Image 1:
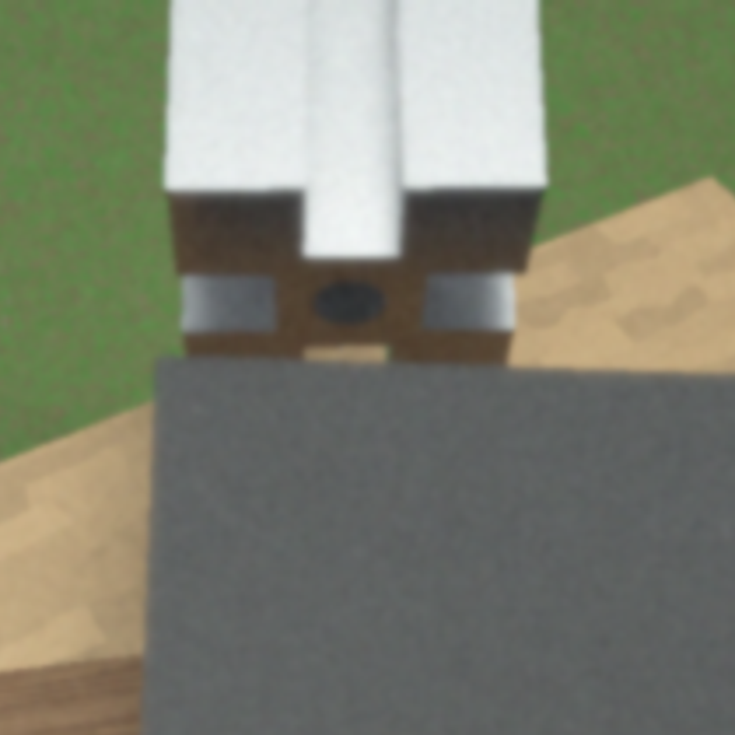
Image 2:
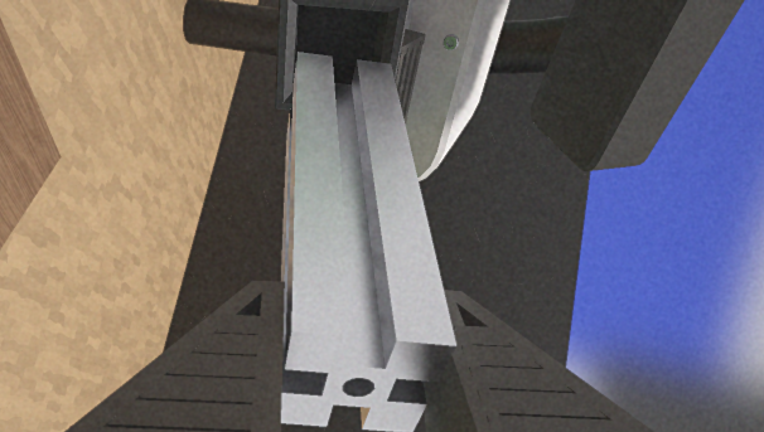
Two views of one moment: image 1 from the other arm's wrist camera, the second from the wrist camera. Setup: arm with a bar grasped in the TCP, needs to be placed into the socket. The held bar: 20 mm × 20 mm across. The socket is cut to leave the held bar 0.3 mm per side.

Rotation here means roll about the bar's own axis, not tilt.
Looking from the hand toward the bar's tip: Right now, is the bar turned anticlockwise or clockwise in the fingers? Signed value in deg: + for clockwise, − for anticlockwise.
+3.6
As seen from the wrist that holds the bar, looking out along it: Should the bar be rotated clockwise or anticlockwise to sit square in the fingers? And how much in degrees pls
3.6° anticlockwise
